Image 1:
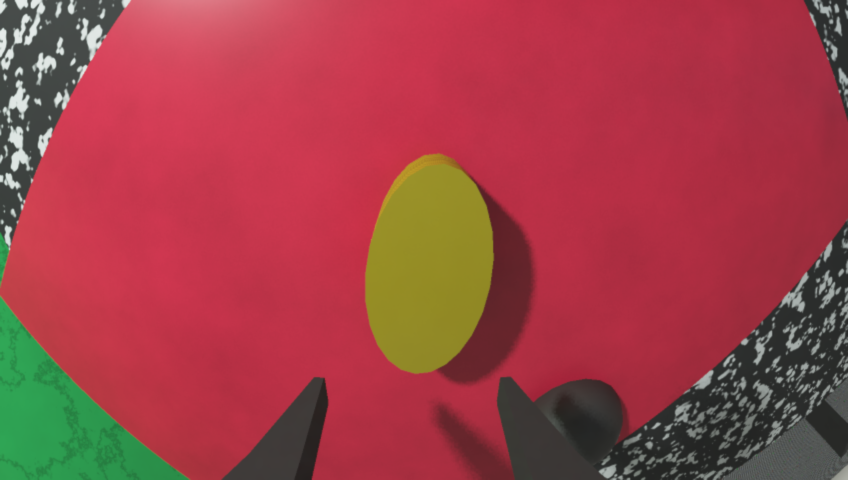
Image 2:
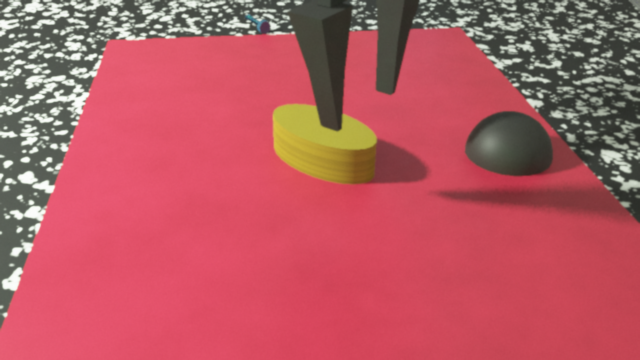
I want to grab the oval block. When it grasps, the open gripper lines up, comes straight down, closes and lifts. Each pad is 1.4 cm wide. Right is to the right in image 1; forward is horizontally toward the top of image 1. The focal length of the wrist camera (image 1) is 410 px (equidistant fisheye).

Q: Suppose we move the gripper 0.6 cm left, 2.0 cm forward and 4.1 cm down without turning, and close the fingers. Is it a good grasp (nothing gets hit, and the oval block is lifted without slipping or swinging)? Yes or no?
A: No
